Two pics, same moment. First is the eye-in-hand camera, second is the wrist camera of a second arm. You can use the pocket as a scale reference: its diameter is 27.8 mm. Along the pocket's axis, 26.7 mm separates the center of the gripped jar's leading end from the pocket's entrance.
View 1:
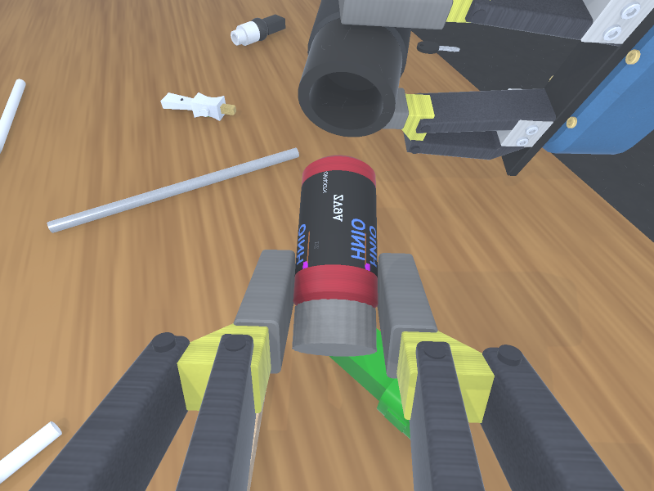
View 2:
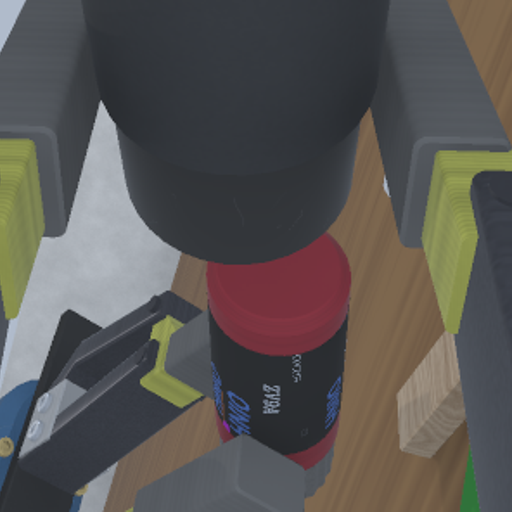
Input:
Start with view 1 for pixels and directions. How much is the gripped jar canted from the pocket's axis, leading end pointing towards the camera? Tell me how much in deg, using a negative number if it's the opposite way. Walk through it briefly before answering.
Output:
If it were straight, the gripped jar would be seen about 55° from end-on
It's seen about 56° from end-on
Its back end leans 56 - 55 = 1° further from the camera, so its leading end points nearer to the camera
Final answer: 1
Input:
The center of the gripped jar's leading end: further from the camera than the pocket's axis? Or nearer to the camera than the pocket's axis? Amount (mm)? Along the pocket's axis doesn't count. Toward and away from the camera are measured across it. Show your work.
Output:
View 1: leading end at [339, 173], pocket at [345, 103]
View 2: leading end at [278, 264], pocket at [238, 160]
Let g be the gap along the axis, d the offset away from view 1's camera, and s the offset to the right in view 1
s ≈ 3.3 mm
In view 1 it looks 23.7 mm out along the axis: 0.71 g + 0.71 d - 0.01 s = 23.7
In view 2 it looks 6.8 mm across the axis (right is positive): 1.0 d - 0.01 s = 6.8
Solving: g = 26.6 mm, d = 6.8 mm
Final answer: 6.8 mm further
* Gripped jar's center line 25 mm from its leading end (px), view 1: [337, 237]
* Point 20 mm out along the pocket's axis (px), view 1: [336, 145]
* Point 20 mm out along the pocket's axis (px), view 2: [239, 227]
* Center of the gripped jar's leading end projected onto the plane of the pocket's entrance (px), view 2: [281, 177]
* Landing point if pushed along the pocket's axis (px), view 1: [351, 118]
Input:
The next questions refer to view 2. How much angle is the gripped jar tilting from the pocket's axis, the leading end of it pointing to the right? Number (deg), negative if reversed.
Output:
-1
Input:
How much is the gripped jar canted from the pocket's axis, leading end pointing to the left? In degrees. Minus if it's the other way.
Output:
1
